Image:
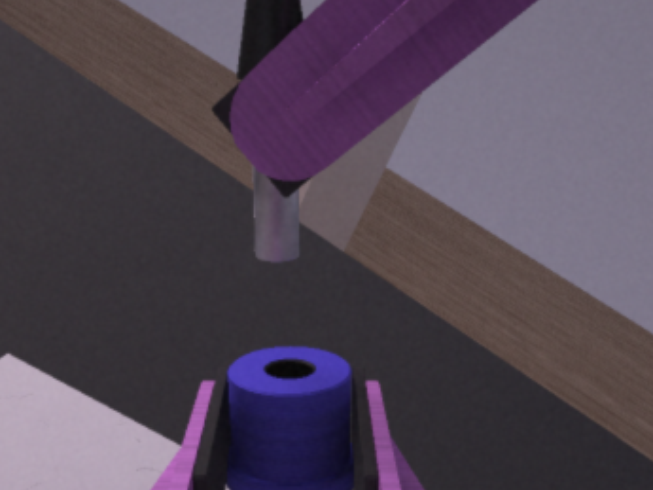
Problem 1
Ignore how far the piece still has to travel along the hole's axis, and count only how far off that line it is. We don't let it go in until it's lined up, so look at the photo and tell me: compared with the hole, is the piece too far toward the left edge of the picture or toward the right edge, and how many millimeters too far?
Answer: Toward the left edge, 2.0 mm
